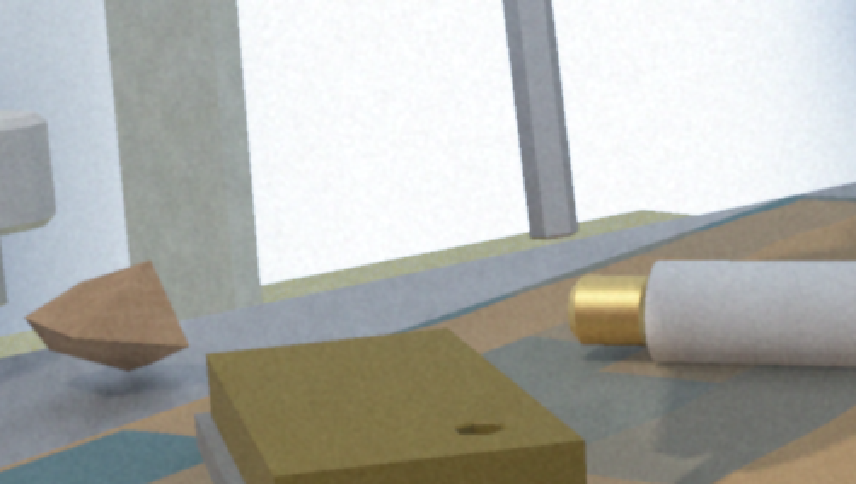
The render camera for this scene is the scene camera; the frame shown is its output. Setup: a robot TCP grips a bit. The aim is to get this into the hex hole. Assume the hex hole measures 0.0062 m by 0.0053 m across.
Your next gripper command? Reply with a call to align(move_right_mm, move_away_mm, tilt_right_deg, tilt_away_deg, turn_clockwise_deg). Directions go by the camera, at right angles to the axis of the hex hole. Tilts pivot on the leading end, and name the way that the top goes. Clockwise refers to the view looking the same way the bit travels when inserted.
align(-9.5, 7.6, 4, -4, 24)
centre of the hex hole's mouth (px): (480, 427)
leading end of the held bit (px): (554, 236)
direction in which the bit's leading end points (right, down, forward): [0.13, 0.98, 0.17]
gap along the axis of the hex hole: 23.4 mm
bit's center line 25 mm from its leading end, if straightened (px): (544, 6)
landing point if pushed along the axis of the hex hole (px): (563, 441)
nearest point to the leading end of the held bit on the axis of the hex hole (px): (469, 230)
